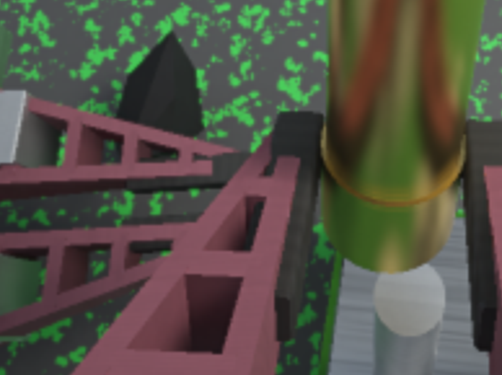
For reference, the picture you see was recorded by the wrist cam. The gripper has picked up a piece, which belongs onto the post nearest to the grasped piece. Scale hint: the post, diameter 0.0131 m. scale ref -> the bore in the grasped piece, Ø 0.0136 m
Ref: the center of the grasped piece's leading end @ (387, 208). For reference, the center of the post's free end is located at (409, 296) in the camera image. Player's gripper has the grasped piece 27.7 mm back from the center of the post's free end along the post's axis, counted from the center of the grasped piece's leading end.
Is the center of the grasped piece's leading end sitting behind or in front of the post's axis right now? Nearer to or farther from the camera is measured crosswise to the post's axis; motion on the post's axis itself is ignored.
behind
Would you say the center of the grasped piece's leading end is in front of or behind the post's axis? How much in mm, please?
2 mm behind
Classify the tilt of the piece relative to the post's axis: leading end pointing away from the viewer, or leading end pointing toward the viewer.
toward
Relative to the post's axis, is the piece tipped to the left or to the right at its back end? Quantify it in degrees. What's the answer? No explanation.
1° right
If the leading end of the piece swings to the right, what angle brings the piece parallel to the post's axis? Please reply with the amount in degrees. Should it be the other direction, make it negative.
1
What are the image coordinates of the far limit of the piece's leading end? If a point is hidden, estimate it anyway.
(392, 151)
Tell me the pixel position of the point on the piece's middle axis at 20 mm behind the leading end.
(394, 125)
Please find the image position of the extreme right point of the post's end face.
(445, 299)
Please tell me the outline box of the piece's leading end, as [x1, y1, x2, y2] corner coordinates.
[320, 151, 453, 274]
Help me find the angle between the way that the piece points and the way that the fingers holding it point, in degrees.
81
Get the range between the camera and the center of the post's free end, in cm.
15.5 cm
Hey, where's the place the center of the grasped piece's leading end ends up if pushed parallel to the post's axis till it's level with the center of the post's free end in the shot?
(384, 280)
